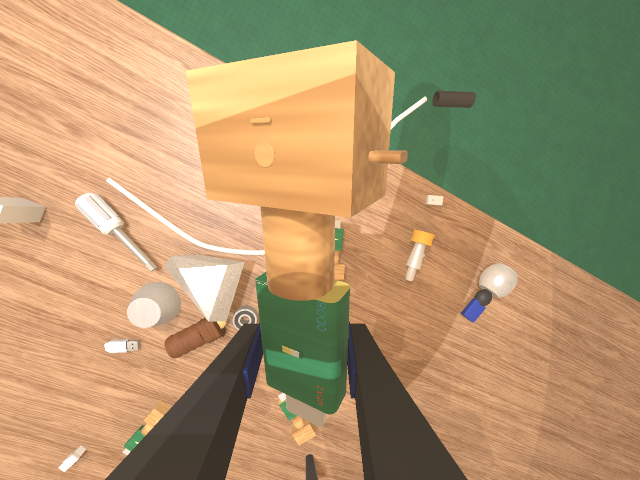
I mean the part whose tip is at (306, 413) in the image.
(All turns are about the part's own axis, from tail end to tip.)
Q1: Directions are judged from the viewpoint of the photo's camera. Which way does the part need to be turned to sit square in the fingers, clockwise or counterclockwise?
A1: Counterclockwise
